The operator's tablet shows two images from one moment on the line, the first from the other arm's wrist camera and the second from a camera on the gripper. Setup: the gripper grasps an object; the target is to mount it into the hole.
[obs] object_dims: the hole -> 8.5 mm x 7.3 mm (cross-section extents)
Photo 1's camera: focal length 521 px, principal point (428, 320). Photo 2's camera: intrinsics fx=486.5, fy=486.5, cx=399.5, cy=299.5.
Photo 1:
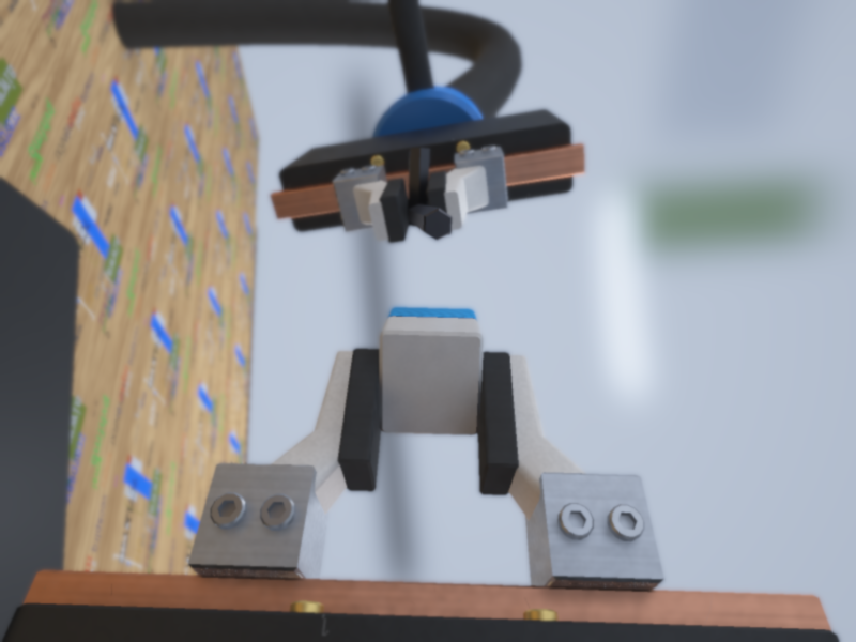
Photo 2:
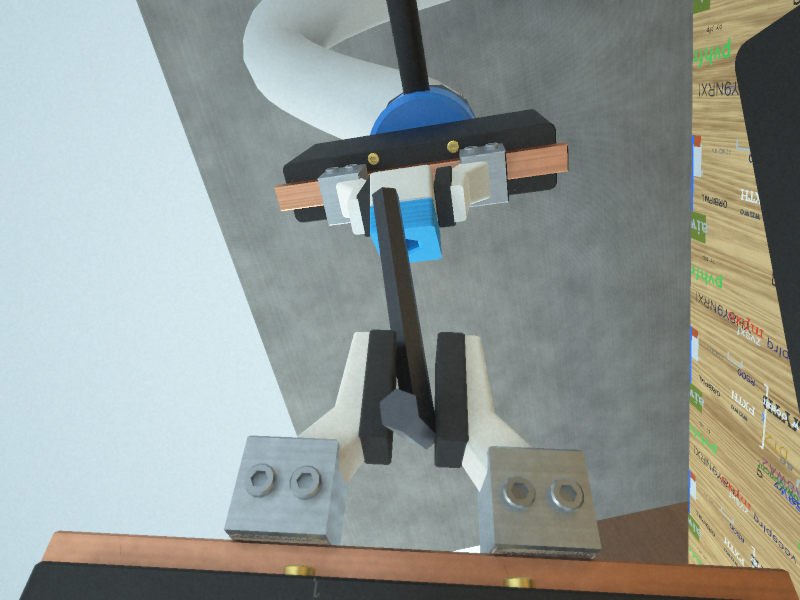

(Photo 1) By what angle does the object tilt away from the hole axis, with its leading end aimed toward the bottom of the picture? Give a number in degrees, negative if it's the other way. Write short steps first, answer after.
Leading end at (437, 224)
50 mm back along its center line: (420, 216)
If it were straight, that would be at (437, 217)
The difference has a component of 1.2 px toward the top of the picture
At about 3.13 px/mm, that's 1.2 / 3.13 = 0.4 mm
Its rear end leans asin(0.4 / 50) = 0° that way
Answer: 0
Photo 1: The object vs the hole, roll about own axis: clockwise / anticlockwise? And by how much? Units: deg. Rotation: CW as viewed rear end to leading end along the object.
Anticlockwise, 1 degree
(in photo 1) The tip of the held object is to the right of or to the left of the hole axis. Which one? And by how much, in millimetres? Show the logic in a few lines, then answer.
Leading end at (437, 224), hole at (431, 351)
Gap along the axis ≈ 0.7 mm
Pushed straight in, it lands at (437, 224)
Its miss has a component of 5.8 px to the right
Scale that way ≈ 4.2 px/mm
Offset = 5.8 / 4.2 = 1.4 mm
Answer: Right, 1.4 mm
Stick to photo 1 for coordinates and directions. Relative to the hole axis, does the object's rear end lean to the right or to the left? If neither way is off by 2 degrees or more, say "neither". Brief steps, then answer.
Leading end at (437, 224)
50 mm back along its center line: (420, 216)
If it were straight, that would be at (437, 217)
The difference has a component of 17.4 px to the left
At about 3.07 px/mm, that's 17.4 / 3.07 = 5.7 mm
Its rear end leans asin(5.7 / 50) = 7° that way, so its leading end points to the right
Answer: Left
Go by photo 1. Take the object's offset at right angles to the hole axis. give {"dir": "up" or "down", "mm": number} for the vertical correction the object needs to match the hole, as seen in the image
{"dir": "down", "mm": 30.5}
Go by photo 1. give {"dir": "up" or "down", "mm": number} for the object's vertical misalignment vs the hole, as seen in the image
{"dir": "up", "mm": 30.5}
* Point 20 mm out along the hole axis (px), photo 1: (432, 331)
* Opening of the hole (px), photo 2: (407, 246)
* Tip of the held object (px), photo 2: (385, 194)
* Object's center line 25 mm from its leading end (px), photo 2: (397, 273)
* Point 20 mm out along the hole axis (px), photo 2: (409, 302)
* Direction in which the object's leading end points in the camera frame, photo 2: [-0.14, -0.89, 0.43]
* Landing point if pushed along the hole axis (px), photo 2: (385, 192)
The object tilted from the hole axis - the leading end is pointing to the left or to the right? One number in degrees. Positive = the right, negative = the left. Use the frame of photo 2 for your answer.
-6
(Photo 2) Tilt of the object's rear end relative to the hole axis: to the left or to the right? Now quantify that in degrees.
Right, 6 degrees
